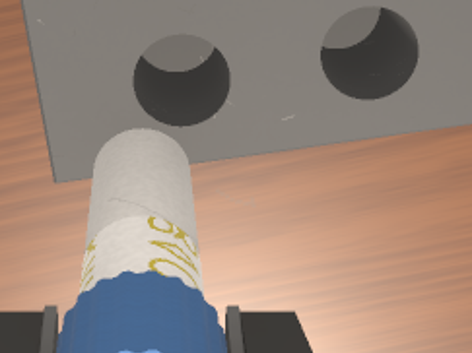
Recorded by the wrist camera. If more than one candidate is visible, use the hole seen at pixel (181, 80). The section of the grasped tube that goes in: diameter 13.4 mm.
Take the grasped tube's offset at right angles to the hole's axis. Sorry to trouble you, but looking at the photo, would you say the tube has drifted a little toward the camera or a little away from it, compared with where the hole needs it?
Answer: away
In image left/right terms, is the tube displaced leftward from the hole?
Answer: Yes
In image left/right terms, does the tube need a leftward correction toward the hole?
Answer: No
